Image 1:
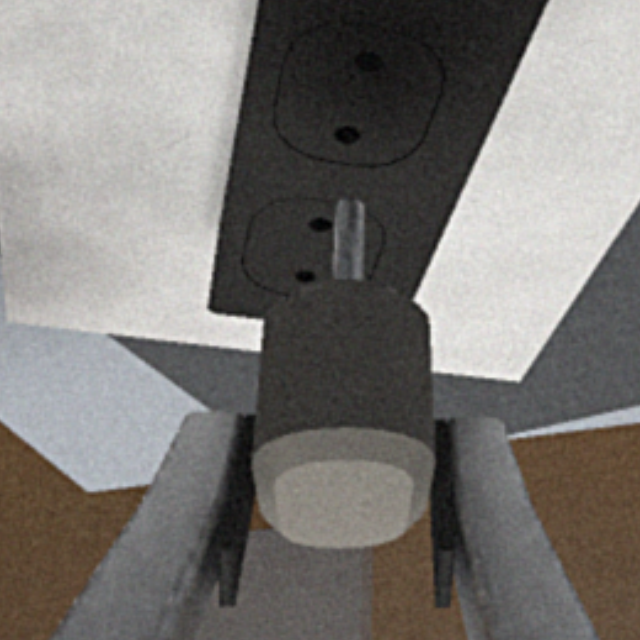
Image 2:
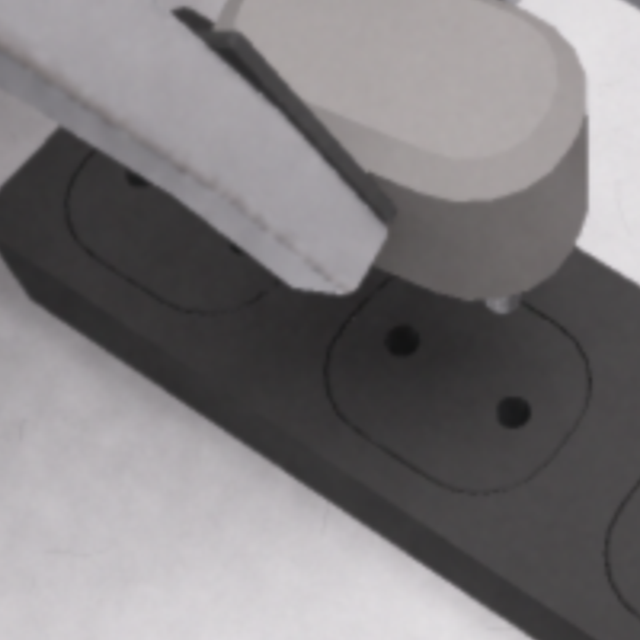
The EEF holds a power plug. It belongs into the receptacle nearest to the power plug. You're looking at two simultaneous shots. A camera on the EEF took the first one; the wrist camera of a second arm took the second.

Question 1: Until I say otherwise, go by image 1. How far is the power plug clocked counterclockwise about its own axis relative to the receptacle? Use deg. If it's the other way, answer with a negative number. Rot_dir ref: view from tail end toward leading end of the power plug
11
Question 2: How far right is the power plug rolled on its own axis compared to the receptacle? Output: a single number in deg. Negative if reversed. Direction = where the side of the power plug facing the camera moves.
-11
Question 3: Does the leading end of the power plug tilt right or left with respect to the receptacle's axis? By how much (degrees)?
Left, 1 degree
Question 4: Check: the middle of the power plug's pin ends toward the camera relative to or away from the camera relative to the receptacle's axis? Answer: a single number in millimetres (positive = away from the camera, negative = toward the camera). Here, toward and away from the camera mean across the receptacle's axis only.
0.8
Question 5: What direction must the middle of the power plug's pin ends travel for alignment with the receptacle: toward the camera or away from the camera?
Toward
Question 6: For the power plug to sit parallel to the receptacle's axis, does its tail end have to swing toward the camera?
Yes
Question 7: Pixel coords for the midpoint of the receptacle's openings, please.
(357, 100)
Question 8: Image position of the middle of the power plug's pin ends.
(349, 239)
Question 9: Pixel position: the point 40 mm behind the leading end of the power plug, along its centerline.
(344, 475)
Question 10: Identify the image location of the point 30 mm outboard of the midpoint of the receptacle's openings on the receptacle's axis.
(351, 231)
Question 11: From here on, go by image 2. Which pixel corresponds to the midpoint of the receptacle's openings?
(457, 376)
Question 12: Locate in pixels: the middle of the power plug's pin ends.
(432, 269)
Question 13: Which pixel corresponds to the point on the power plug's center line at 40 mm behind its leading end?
(400, 77)
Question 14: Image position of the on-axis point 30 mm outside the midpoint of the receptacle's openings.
(429, 268)
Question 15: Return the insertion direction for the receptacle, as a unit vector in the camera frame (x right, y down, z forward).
[0.00, 0.39, 0.92]
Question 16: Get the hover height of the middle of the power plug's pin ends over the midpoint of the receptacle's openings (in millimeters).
31.0 mm
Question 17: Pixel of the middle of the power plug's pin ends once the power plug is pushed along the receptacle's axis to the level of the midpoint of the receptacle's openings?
(461, 380)
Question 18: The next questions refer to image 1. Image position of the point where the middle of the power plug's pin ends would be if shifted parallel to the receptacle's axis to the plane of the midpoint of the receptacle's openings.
(355, 103)
